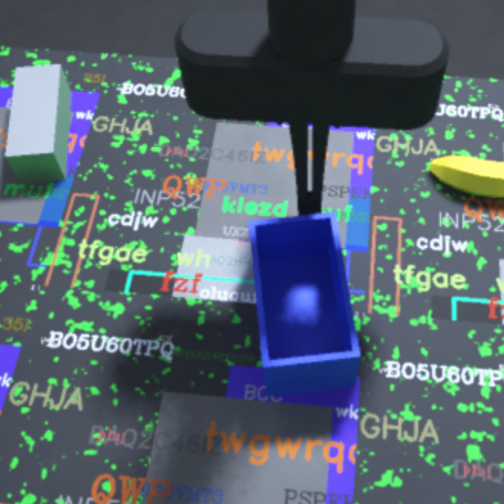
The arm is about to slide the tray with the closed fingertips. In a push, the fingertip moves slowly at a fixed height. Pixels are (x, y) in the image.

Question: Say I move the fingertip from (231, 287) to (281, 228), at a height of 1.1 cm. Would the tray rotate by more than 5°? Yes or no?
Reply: Yes
